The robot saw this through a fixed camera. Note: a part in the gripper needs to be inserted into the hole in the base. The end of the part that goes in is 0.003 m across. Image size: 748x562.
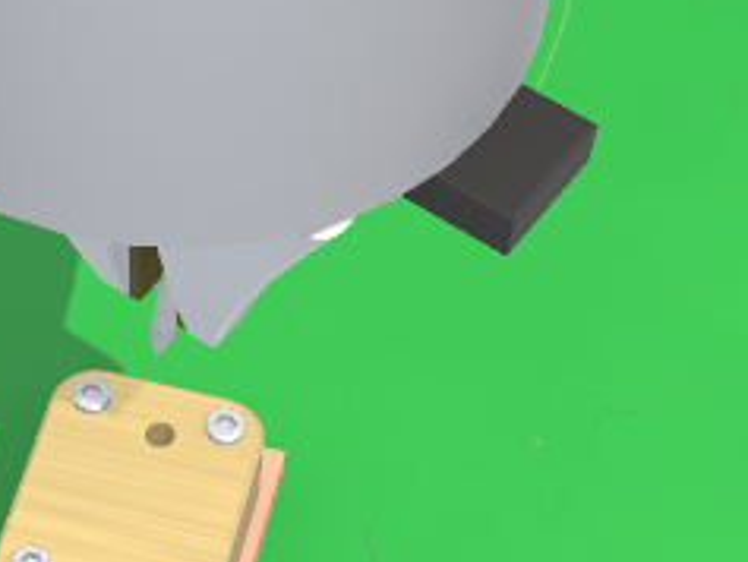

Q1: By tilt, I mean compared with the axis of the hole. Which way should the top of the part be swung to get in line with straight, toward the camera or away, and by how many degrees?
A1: Away from the camera, 5°

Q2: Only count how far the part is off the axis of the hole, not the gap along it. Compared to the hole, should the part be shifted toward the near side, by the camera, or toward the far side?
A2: Toward the near side, 1.6 mm.

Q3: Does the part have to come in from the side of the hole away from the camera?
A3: Yes

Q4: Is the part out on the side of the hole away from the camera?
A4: Yes

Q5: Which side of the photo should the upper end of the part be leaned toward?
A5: The left.
